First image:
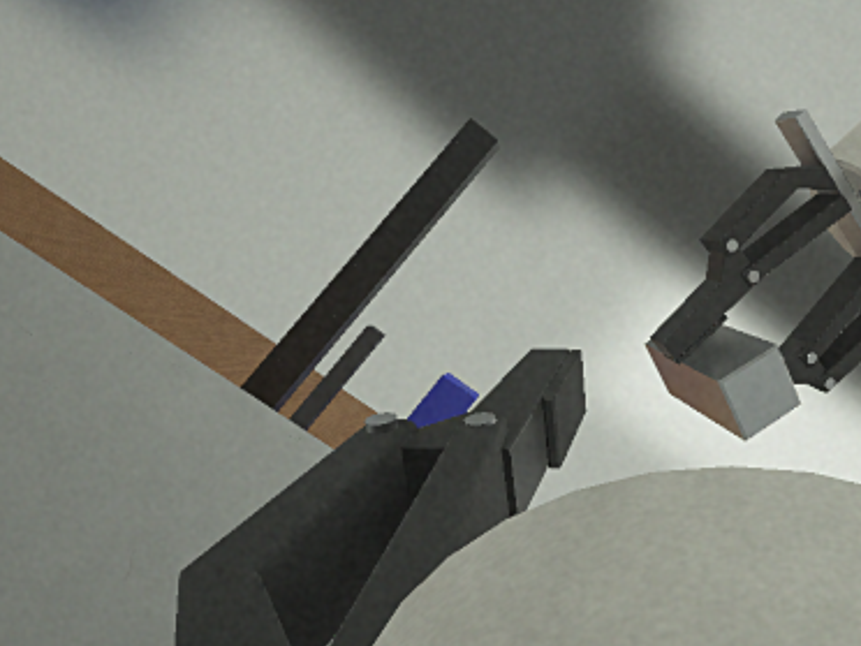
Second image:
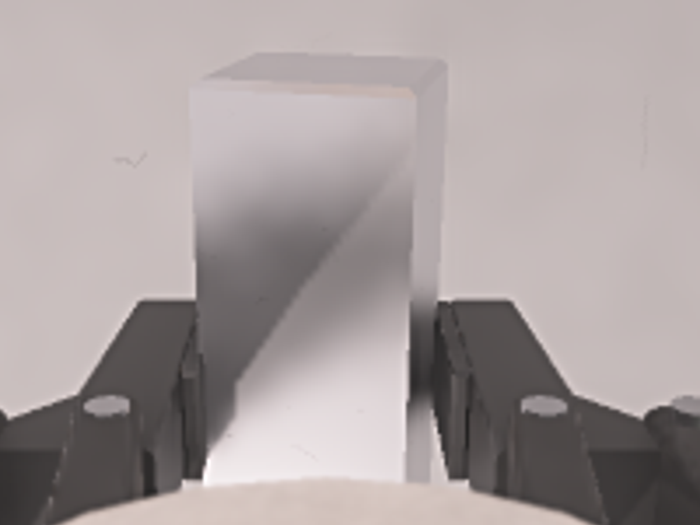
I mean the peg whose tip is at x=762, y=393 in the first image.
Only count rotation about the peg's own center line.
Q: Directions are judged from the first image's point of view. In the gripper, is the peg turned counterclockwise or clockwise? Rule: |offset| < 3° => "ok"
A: Clockwise
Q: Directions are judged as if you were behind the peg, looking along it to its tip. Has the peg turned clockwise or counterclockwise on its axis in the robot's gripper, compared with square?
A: Counterclockwise
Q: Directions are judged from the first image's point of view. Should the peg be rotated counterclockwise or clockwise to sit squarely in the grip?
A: Counterclockwise
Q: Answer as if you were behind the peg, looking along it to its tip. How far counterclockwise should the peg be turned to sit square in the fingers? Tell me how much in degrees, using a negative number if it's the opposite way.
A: -13
